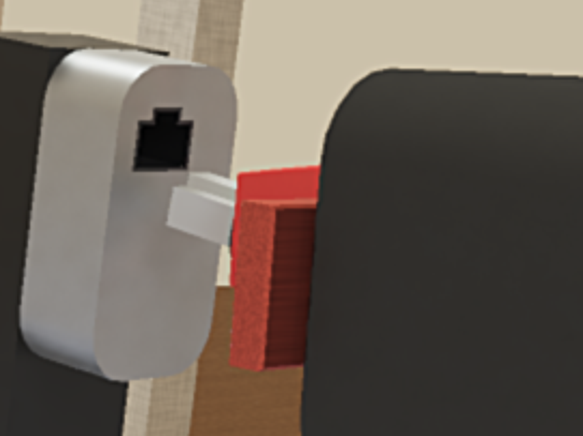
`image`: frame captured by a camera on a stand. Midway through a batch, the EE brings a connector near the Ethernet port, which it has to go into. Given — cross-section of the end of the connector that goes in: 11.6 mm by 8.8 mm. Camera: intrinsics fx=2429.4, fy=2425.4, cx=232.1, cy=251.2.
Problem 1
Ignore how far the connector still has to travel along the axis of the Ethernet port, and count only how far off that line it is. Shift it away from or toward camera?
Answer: Toward
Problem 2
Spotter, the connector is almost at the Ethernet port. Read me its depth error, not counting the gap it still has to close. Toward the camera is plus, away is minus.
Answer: -1.3 mm
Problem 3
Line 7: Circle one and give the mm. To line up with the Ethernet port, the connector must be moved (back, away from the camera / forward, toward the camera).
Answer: Forward, toward the camera, 1.3 mm
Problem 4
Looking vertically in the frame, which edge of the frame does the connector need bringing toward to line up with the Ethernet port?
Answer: The top edge
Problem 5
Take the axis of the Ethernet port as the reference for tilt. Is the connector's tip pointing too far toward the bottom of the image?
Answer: No
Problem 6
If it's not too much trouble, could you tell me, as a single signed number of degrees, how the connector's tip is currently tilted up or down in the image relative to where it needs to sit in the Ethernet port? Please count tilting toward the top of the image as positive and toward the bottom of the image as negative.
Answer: +4°
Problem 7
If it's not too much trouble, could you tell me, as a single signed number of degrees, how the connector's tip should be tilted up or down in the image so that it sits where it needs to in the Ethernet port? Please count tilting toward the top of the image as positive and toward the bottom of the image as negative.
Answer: -4°
